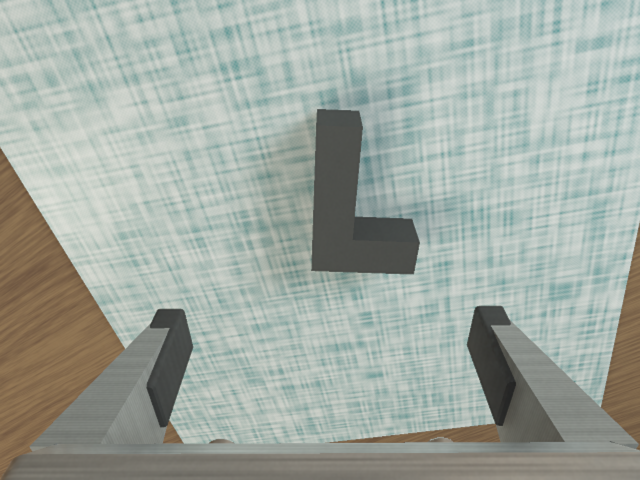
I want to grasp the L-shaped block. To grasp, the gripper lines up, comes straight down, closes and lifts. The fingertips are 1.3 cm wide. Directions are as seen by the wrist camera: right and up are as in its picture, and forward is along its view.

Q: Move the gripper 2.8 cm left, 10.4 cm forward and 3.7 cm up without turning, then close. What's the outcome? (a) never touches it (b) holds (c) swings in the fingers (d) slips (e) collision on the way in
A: e

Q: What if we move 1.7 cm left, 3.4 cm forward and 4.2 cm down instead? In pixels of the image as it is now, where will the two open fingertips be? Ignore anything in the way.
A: (169, 426) and (388, 425)

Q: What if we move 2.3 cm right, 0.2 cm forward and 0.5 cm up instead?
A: (273, 309) and (551, 306)

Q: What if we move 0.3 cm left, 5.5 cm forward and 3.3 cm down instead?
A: (221, 383) and (416, 382)

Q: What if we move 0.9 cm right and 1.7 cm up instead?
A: (221, 267) and (501, 264)

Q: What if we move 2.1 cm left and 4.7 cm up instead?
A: (115, 159) and (394, 155)

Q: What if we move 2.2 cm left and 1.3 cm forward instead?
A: (131, 320) and (384, 317)
